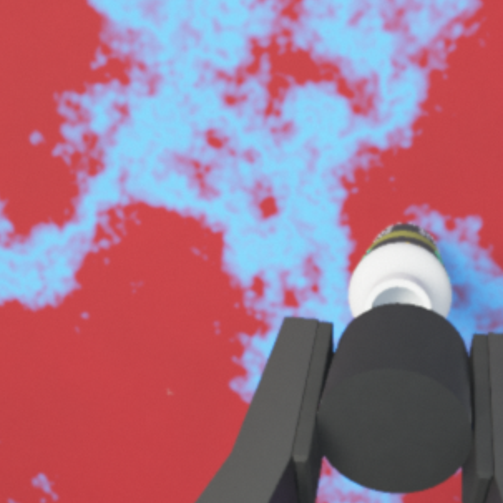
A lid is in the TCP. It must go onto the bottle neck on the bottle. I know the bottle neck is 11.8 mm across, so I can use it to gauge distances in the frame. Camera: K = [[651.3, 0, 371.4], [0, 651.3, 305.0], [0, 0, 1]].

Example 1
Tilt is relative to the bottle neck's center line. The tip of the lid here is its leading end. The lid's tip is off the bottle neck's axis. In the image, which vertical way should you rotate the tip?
Down
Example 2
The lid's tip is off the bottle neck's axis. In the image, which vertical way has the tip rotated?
Up
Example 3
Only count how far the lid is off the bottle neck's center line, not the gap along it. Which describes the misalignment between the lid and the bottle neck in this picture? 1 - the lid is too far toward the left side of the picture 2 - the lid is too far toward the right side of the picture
2
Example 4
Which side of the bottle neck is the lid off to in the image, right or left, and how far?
Right, 1.2 mm
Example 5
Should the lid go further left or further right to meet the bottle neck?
left
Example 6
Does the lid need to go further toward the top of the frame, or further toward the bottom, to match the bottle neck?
Further toward the top
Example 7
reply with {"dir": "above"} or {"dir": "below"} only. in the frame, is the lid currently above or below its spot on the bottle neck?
{"dir": "below"}
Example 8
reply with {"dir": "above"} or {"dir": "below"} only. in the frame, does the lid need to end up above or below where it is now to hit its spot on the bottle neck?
{"dir": "above"}
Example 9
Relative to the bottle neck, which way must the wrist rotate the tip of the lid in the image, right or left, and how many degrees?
Left, 2 degrees
